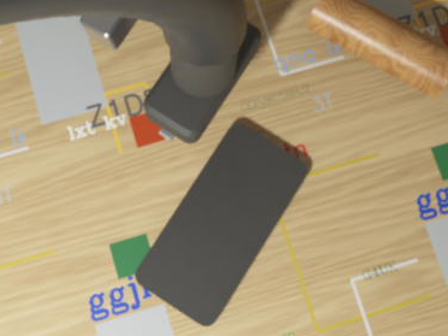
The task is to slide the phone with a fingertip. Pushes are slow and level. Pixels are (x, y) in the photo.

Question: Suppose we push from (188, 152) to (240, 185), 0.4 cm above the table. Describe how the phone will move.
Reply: It slides, and turns clockwise by about 20° (seen from above).
